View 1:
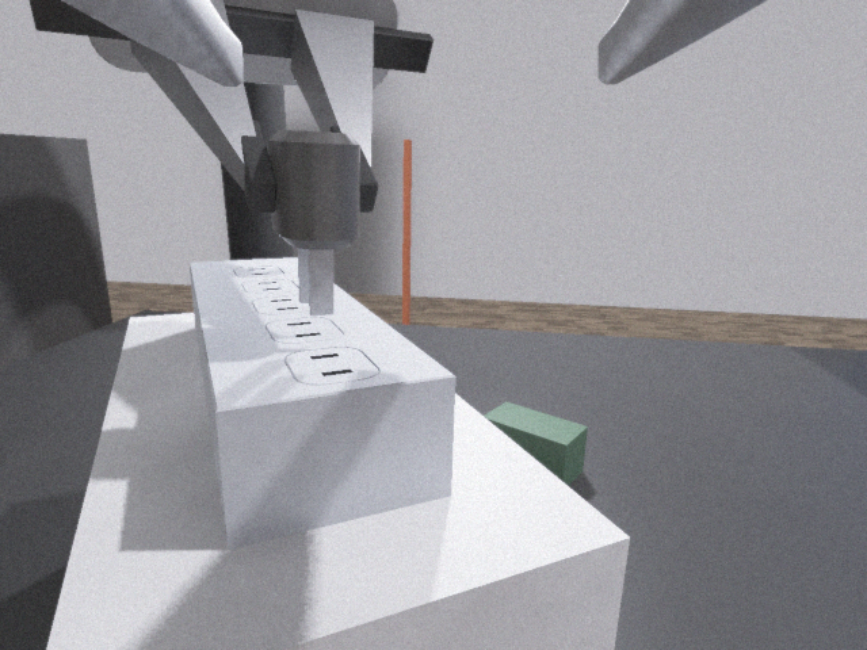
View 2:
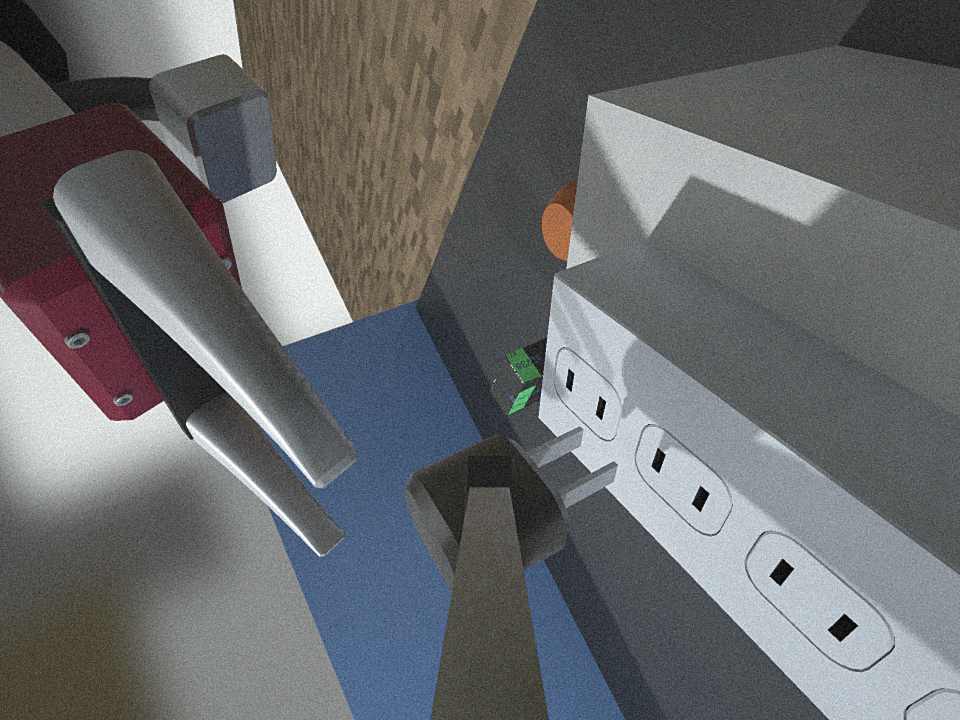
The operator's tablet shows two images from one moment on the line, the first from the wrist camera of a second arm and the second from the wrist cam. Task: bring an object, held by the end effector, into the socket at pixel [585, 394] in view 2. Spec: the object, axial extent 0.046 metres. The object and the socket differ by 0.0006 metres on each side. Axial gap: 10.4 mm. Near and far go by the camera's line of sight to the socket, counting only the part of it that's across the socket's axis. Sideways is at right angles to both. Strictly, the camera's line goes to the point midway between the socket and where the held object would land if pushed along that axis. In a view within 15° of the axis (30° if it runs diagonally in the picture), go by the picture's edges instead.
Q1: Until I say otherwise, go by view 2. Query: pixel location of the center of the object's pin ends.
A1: (597, 452)

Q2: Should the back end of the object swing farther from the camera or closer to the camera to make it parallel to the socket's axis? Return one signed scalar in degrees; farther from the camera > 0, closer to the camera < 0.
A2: -2

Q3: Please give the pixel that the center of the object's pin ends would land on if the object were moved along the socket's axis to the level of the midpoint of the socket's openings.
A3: (628, 435)

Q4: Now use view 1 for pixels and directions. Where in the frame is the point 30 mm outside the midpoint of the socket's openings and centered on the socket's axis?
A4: (327, 246)

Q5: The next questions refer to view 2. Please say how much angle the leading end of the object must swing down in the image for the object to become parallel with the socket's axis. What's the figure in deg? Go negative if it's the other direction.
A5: -1

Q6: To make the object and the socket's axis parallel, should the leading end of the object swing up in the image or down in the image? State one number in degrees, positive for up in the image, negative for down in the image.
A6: 1

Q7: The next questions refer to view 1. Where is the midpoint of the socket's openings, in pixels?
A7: (330, 364)

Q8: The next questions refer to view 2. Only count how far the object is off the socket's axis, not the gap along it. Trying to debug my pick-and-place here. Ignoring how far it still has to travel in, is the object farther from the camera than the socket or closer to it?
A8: Closer

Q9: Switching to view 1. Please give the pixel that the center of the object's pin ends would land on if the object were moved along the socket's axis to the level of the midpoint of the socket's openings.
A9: (317, 344)

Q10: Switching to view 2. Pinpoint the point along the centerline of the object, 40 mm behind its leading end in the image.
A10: (454, 527)

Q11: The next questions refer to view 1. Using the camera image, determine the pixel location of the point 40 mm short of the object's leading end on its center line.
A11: (313, 157)

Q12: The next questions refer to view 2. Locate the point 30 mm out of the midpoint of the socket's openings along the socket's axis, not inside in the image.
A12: (493, 439)

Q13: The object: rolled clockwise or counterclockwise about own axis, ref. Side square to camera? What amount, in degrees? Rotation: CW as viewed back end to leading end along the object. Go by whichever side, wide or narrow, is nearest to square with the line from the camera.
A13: Counterclockwise, 29 deg

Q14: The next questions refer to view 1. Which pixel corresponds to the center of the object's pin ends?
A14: (316, 308)

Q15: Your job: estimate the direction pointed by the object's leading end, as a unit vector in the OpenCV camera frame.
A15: [-0.05, 0.95, 0.30]

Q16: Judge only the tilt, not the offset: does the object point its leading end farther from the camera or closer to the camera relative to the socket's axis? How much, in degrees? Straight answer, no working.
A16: Farther, 2 deg

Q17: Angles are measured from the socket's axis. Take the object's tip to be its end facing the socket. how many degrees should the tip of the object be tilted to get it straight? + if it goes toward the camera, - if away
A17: +2°
